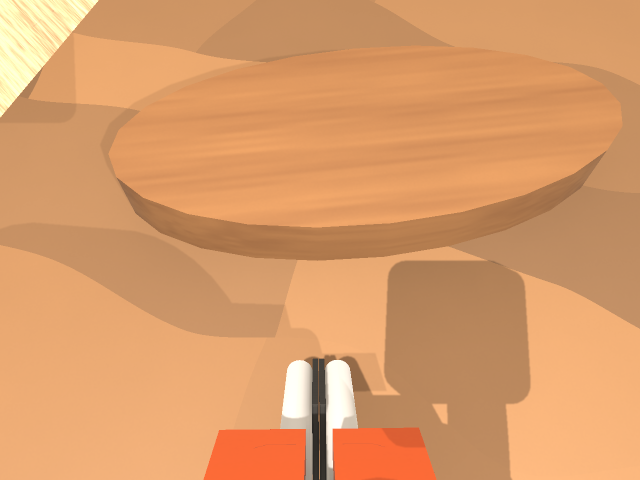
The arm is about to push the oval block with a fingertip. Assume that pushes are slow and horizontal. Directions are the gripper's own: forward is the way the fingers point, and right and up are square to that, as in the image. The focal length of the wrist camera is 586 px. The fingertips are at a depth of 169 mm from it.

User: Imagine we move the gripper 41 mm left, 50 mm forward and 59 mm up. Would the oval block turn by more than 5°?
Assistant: Yes.

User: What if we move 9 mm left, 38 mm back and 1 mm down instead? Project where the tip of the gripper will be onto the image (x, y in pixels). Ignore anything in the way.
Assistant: (280, 475)
